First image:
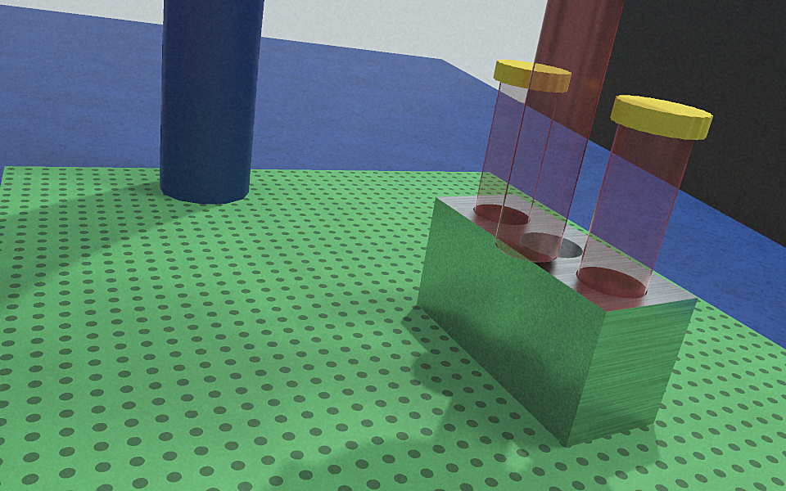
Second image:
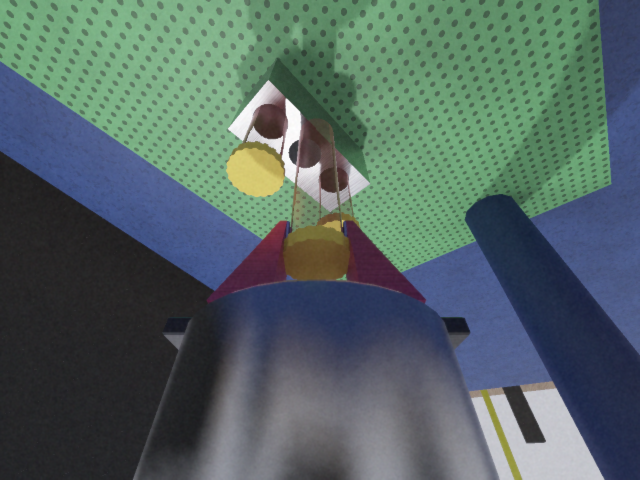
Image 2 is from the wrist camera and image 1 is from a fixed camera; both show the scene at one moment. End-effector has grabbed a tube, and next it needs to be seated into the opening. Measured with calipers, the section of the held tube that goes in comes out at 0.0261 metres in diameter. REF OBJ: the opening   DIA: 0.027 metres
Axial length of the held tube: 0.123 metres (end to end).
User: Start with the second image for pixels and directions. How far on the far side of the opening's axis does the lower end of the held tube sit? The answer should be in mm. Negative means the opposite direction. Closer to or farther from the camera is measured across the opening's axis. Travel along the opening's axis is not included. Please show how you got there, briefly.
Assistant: The second image: tip at (316, 134), opening at (304, 154)
The first image: tip at (525, 250), opening at (551, 244)
Let g be the gap along the axis, d the offset away from the second image's camera, and s the offset to the right in the second image
s ≈ 8.7 mm
In the second image it looks -14.8 mm out along the axis: 0.49 g + 0.87 d - 0.03 s = -14.8
In the first image it looks -4.6 mm out along the axis: 0.94 g + 0.33 d + 0.01 s = -4.6
Solving: g = 1.1 mm, d = -17.3 mm
Answer: -17.3
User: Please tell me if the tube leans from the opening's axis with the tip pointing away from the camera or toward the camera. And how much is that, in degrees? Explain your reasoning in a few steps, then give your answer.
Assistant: If it were straight, the tube would be seen about 26° from end-on
It's seen about 26° from end-on
Its tail end leans 26 - 26 = 0°
Answer: 0°
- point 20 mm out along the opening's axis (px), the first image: (562, 200)
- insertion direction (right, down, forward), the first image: [-0.15, 0.92, 0.38]
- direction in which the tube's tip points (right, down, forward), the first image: [-0.15, 0.92, 0.38]
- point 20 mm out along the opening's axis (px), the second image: (303, 167)
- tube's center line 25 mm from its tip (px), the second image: (316, 151)
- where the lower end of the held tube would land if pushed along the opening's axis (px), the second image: (316, 134)
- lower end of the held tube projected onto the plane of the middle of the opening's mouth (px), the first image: (525, 253)
